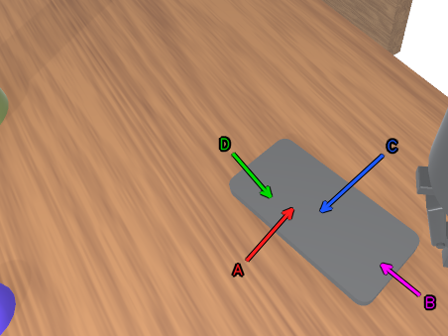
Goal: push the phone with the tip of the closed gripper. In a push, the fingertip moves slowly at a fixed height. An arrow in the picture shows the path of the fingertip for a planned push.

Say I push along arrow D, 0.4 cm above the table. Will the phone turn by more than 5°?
Yes
